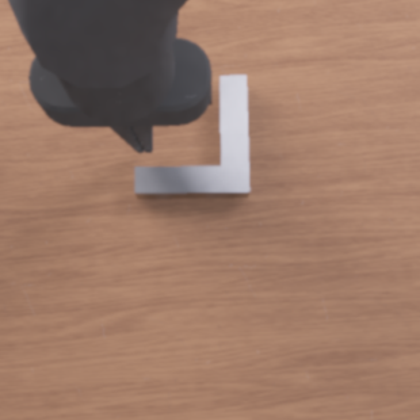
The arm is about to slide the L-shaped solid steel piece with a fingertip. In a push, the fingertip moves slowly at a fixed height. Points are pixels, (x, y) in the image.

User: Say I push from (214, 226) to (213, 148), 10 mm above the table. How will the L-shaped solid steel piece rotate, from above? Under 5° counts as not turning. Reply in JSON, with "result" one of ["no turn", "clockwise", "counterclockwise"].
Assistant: {"result": "no turn"}
